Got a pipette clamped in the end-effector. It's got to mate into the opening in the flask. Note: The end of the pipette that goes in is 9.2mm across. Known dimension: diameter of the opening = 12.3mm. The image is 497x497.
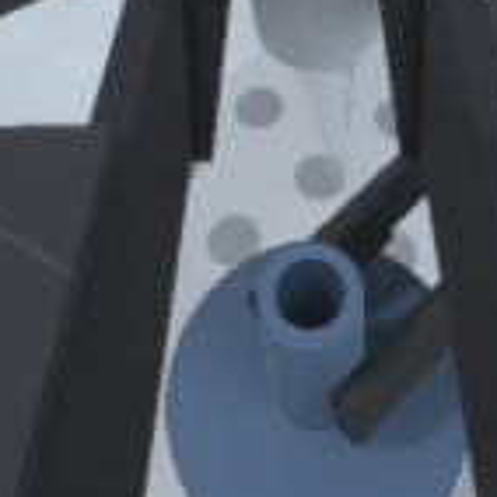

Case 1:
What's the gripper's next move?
Tilt the pipette's rear end 3 degrees right, pivoting on its tip. Move the pipette 5.8 mm left and 2.3 mm away from the camera. Then guide it straight in.
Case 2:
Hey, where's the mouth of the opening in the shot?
x=310, y=293
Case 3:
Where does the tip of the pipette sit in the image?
x=339, y=179
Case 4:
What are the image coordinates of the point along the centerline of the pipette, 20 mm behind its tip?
x=329, y=101
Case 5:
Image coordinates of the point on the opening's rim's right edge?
x=345, y=290
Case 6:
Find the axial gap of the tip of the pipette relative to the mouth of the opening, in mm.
41.2
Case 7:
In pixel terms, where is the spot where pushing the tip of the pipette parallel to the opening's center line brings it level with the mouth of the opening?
x=344, y=304
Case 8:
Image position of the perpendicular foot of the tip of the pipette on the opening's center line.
x=298, y=167
